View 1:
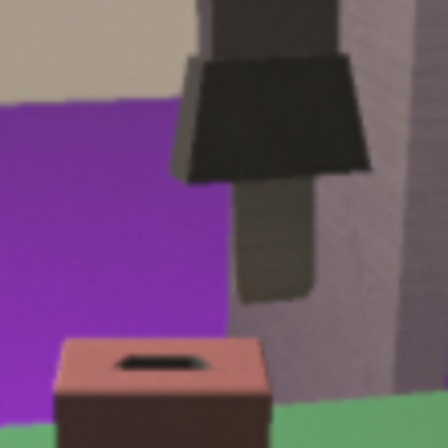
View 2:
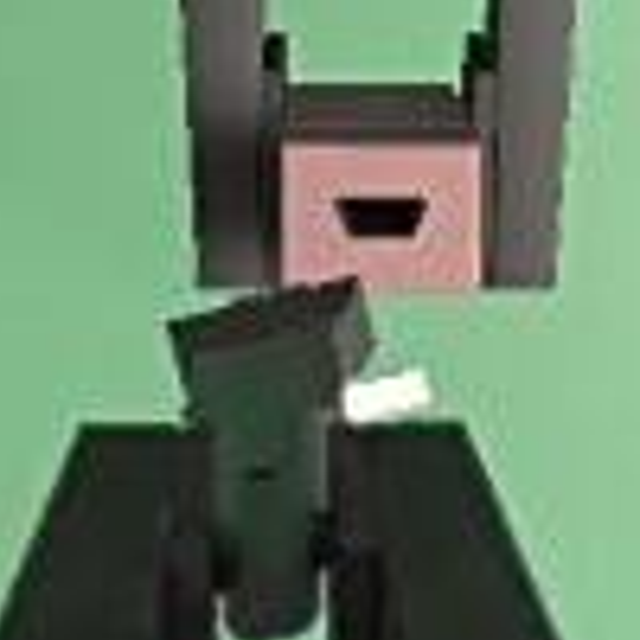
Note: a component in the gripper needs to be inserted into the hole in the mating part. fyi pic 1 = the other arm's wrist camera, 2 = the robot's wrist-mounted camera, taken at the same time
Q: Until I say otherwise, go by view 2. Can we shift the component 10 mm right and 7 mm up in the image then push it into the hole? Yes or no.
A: No. Twist the component 14° clockwise, as seen from its rear end. Then make that move, and push it straight in.
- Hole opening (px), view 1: (162, 361)
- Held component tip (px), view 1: (270, 298)
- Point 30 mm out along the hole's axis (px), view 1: (162, 27)
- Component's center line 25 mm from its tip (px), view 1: (267, 33)
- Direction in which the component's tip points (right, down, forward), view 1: [0.03, 0.96, 0.27]
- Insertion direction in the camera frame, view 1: [0.00, 0.96, 0.27]
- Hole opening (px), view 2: (380, 218)
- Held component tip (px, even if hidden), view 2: (271, 302)
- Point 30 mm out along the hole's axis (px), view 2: (388, 286)
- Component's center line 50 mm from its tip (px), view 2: (271, 461)
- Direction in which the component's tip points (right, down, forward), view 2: [0.01, -0.15, 0.99]
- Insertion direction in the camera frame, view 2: [0.03, -0.14, 0.99]
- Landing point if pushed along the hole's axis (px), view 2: (272, 294)
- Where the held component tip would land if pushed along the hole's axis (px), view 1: (269, 336)
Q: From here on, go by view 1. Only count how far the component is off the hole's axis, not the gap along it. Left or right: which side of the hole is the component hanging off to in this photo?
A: right
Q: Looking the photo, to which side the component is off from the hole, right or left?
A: Right
